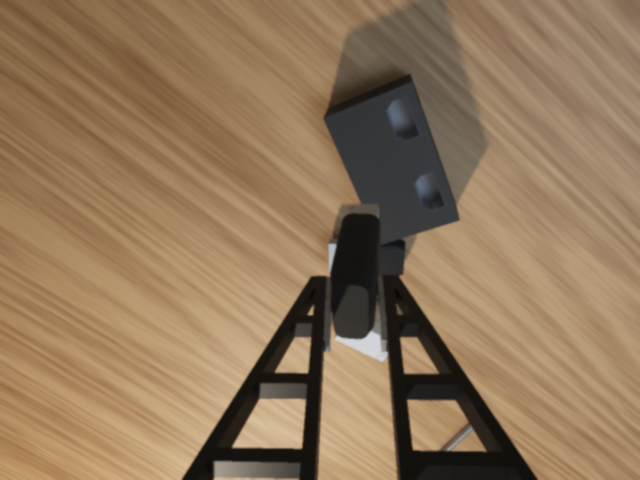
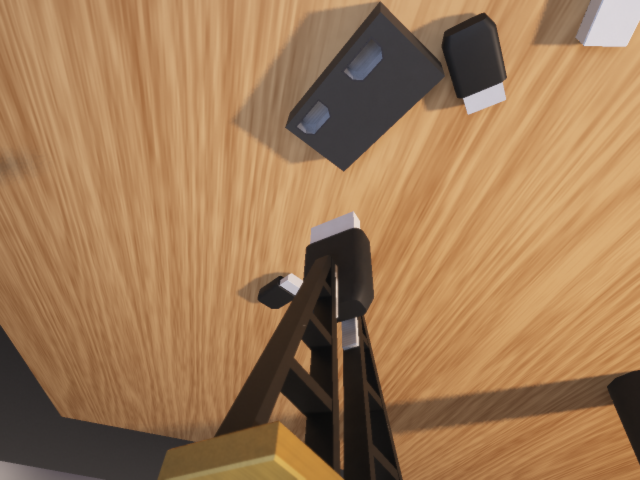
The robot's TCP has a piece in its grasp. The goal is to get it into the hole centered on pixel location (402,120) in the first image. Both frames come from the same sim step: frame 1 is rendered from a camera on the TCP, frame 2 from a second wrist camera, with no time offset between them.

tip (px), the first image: (364, 228)
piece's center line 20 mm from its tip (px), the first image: (359, 259)
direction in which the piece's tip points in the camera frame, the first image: [0.16, -0.55, 0.82]
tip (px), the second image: (337, 227)
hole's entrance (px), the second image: (314, 119)
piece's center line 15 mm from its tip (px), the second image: (337, 251)
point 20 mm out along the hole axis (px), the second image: (311, 137)
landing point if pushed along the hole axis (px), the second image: (346, 129)
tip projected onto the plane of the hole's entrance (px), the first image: (374, 147)
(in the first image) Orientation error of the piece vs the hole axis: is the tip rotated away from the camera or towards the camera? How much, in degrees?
3° towards
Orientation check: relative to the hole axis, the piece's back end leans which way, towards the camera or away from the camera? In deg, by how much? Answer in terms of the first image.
3° away
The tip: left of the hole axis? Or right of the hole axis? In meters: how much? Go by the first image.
0.0135 m left
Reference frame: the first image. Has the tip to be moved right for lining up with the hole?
yes
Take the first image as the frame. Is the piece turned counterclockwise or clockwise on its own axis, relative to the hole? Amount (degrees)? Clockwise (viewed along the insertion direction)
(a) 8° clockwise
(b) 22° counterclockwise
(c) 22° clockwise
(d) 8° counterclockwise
c
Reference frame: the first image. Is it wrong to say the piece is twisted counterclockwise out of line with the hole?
Yes
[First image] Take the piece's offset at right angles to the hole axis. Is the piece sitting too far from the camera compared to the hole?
Yes
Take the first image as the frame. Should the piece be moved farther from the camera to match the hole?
No
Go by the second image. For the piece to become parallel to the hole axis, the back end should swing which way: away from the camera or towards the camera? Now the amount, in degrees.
1° away
